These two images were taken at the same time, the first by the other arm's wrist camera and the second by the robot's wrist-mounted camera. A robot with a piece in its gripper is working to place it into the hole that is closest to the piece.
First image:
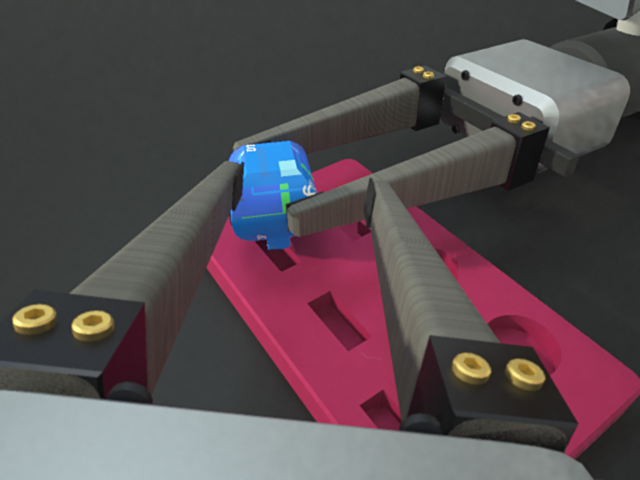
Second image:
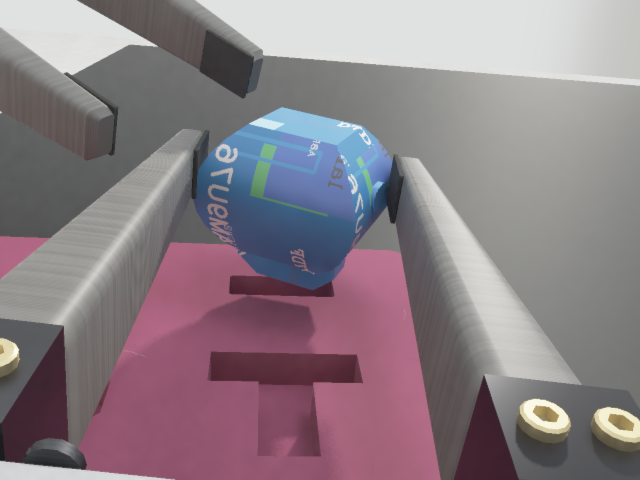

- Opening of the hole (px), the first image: (275, 248)
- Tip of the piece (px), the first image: (277, 237)
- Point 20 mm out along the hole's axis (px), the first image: (271, 214)
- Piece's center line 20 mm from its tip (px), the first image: (273, 201)
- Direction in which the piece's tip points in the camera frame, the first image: [0.02, 0.76, 0.65]
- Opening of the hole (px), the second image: (281, 286)
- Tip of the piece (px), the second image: (288, 276)
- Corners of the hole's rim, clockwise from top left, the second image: (230, 275), (331, 278), (334, 297), (228, 294)
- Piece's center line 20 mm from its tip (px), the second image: (297, 207)
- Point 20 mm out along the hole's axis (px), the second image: (285, 217)
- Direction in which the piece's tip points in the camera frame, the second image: [-0.13, 0.89, 0.43]
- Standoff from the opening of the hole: 4.2 mm
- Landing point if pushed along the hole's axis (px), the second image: (287, 290)
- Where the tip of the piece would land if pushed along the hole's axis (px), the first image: (277, 244)
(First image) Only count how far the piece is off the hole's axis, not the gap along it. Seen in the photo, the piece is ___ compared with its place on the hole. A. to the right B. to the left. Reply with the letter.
A
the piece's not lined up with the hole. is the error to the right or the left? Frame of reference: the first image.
to the right
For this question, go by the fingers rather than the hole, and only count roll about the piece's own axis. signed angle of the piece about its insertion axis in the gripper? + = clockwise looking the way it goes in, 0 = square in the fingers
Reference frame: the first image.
+20°
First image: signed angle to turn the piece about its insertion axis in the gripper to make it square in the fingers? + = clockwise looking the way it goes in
-20°
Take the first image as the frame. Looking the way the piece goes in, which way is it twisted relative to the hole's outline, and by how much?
Clockwise, 25°
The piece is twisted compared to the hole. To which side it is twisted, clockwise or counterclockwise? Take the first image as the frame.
Clockwise
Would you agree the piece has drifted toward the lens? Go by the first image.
No
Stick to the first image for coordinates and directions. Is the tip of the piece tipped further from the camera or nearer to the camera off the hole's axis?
Nearer
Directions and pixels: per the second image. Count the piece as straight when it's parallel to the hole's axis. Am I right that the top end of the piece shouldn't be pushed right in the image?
Yes
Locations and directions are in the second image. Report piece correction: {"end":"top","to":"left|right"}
{"end":"top","to":"left"}
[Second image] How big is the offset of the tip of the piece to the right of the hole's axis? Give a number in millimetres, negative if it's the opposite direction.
1.7
